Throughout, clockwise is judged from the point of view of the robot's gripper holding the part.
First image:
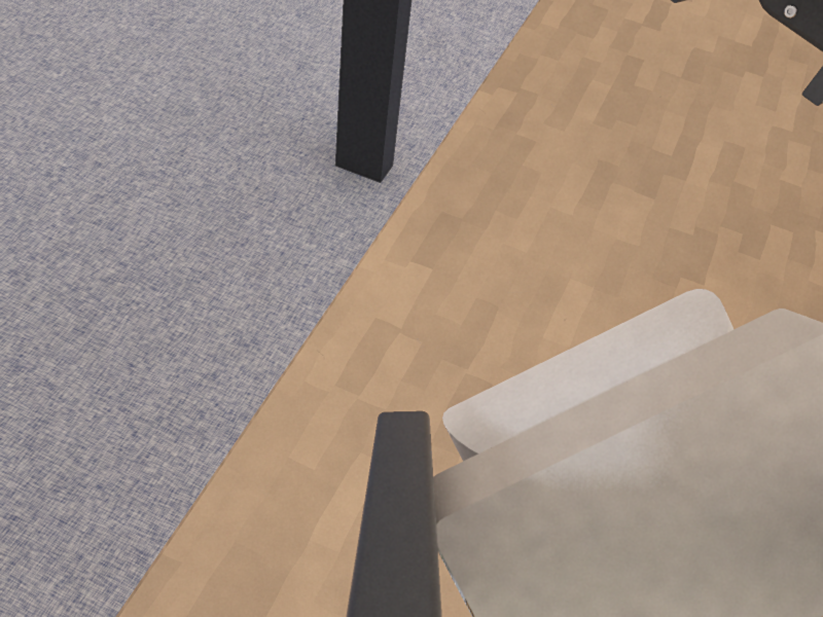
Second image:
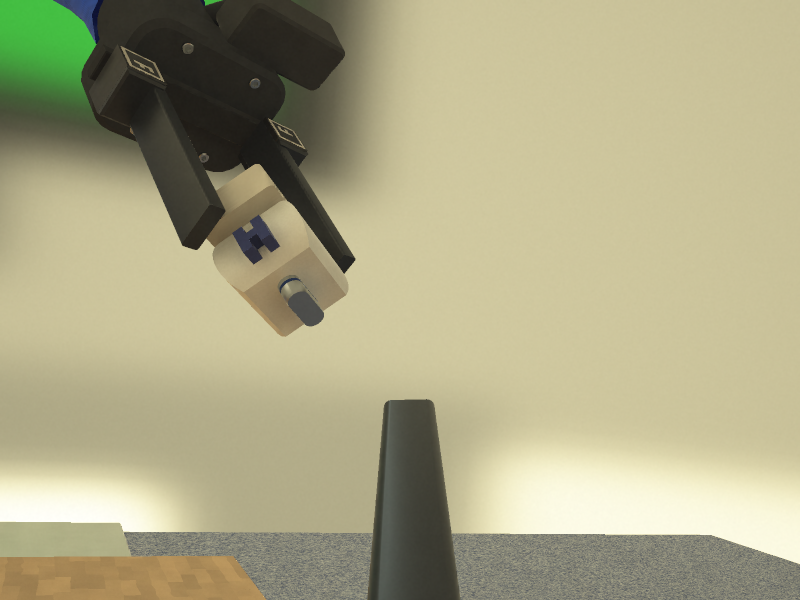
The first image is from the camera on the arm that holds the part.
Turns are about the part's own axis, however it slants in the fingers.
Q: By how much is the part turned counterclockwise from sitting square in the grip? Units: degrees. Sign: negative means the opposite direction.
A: +25.2

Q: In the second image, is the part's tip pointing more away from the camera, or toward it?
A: Toward

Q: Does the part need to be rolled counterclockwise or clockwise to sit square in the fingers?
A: Clockwise
